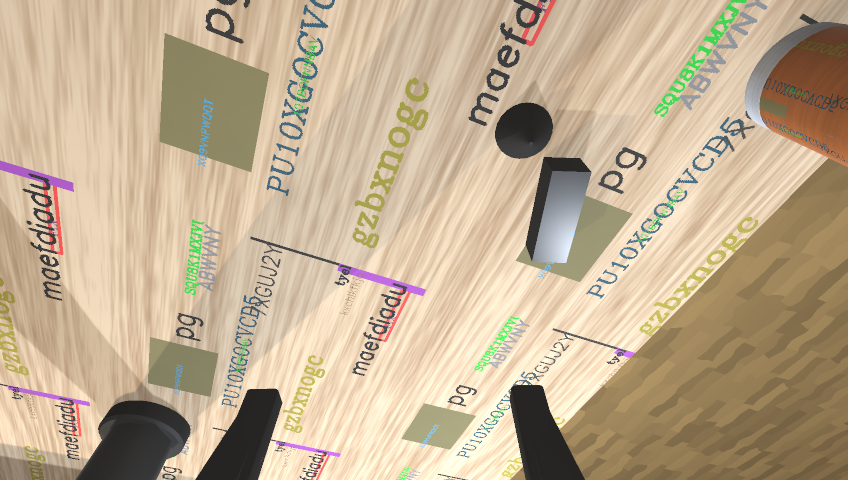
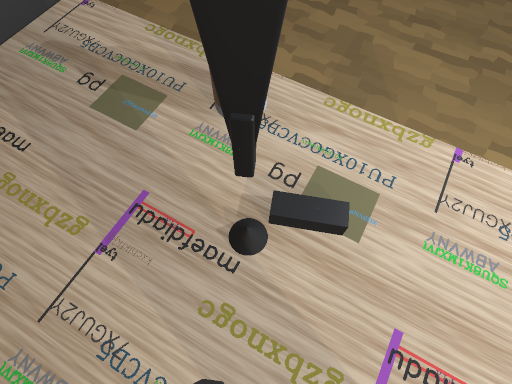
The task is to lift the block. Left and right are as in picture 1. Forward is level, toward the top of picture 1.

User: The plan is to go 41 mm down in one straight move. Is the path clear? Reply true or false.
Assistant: true
